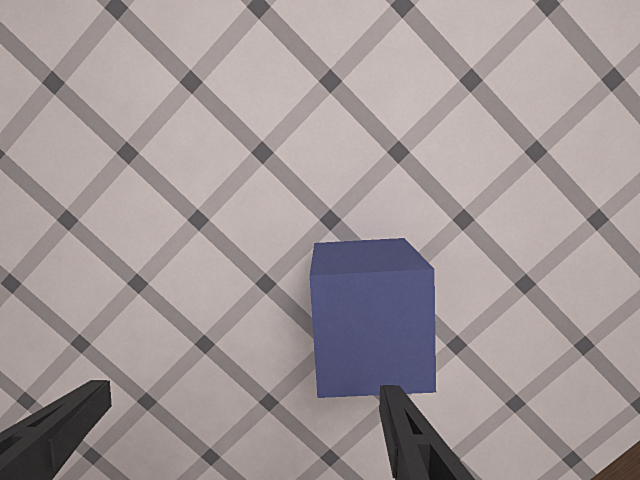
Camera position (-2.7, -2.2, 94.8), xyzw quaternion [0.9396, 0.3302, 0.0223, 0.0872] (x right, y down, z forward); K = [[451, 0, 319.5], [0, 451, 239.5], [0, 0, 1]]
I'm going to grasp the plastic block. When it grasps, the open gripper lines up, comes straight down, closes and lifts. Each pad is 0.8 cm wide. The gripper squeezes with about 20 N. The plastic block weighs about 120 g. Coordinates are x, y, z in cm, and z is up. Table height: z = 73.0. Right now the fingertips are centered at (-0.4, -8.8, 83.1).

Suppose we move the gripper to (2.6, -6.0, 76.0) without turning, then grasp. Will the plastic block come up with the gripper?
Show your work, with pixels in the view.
Open fingertips: (280, 303) and (455, 306)
Their height above the table: 3.0 cm
Way in: clear.
The fingers overlap it by 3.3 cm from their tips.
Width at the pads: 4.4 cm
Once gripped, the pads press on it head-on.
Weight: about 120 g
Center of mass: (366, 307), 0.2 cm horizontally from the middle of where it's gripped
The pads can hold that.
Answer: Yes

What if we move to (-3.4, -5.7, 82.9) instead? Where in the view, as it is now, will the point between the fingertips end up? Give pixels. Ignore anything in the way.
(228, 246)

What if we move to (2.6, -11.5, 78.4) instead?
(285, 428)

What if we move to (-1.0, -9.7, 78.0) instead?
(242, 335)

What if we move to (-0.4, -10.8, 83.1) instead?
(202, 446)
